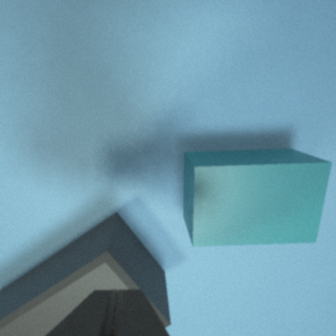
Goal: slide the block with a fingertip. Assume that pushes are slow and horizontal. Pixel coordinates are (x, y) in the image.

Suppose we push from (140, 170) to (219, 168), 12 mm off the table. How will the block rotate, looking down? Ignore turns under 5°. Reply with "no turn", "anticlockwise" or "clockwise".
clockwise
